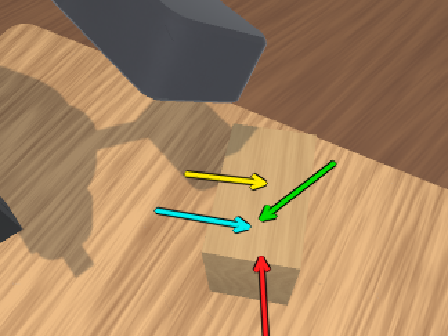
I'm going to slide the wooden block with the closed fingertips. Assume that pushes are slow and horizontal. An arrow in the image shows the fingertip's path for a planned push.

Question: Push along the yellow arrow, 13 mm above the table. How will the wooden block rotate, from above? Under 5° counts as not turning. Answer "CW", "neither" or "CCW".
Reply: CW
